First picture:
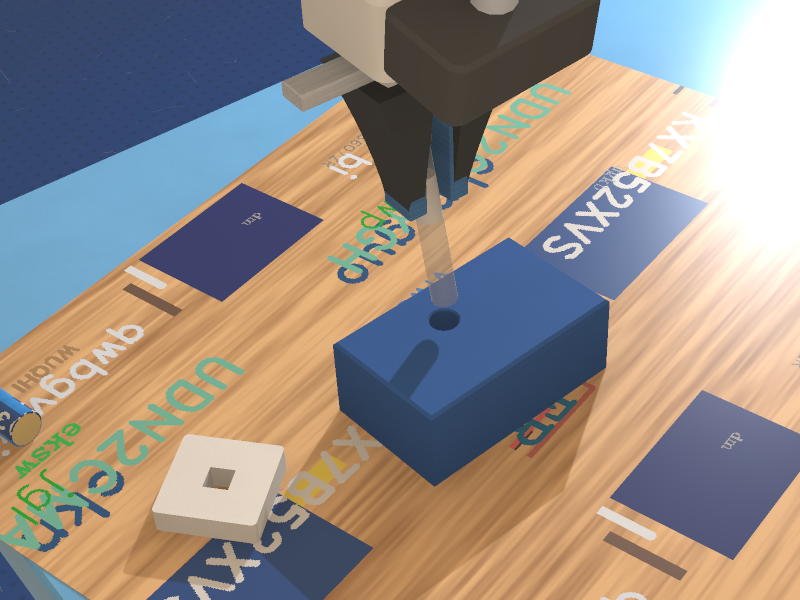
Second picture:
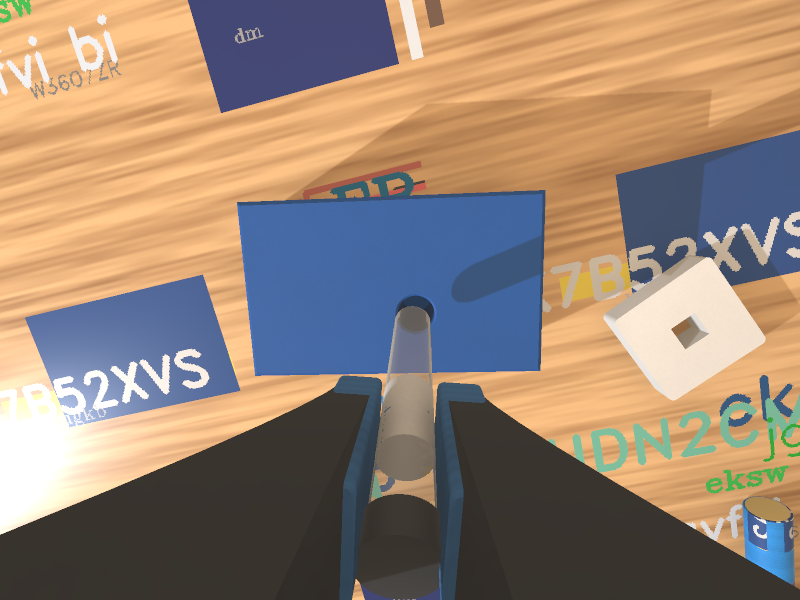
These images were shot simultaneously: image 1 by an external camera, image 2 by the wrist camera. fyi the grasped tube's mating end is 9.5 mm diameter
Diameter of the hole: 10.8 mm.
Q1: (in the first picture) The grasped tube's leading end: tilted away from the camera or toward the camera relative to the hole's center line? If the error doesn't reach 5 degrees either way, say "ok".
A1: Toward

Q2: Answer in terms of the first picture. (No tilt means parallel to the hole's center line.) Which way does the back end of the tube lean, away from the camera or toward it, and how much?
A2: Away from the camera, 10 degrees.

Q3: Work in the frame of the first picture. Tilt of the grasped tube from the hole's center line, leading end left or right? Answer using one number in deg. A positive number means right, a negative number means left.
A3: 7

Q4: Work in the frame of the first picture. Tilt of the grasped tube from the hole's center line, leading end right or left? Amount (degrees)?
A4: Right, 7 degrees
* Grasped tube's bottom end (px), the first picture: [445, 300]
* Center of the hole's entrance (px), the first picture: [443, 319]
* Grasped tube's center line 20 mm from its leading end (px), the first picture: [436, 252]
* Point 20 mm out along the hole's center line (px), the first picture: [442, 276]
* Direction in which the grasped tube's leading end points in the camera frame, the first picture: [0.18, 0.84, 0.51]
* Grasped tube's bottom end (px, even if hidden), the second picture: [412, 320]
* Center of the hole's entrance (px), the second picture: [416, 314]
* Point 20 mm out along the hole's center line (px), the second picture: [415, 332]
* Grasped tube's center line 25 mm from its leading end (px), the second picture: [409, 370]
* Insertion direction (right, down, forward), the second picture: [0.05, -0.19, 0.98]
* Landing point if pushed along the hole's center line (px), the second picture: [413, 313]
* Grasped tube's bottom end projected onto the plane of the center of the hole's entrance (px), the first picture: [445, 318]

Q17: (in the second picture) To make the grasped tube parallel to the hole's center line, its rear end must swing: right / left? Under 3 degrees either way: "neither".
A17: neither

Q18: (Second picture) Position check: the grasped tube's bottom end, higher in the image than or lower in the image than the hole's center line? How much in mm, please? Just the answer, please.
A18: 0 mm
